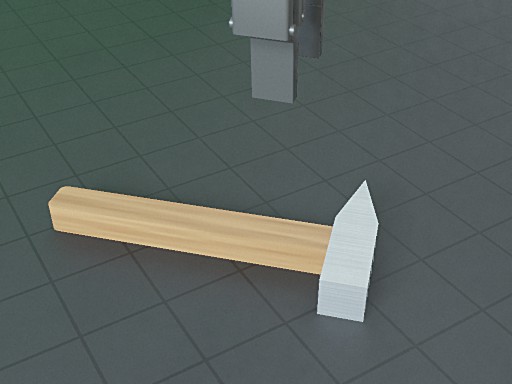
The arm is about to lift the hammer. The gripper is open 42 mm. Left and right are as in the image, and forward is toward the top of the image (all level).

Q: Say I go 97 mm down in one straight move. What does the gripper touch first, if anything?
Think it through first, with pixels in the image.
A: Path of the gripper's tip: [288, 74] to [284, 232]
Height above the table: 113 mm to 16 mm
Nothing is in the way.
Answer: Nothing
